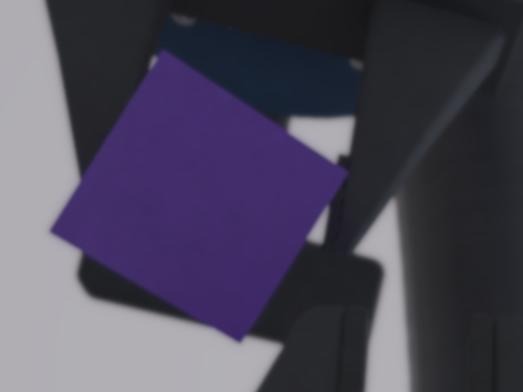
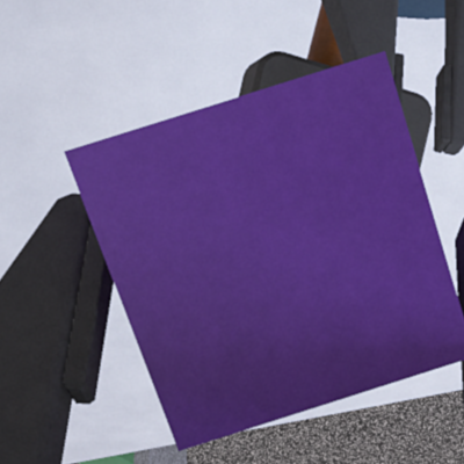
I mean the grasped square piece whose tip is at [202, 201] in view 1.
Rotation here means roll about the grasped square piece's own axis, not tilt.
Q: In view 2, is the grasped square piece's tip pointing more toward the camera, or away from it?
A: Away
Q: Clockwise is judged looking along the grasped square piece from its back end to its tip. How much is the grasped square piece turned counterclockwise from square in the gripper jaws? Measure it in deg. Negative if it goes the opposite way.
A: +21
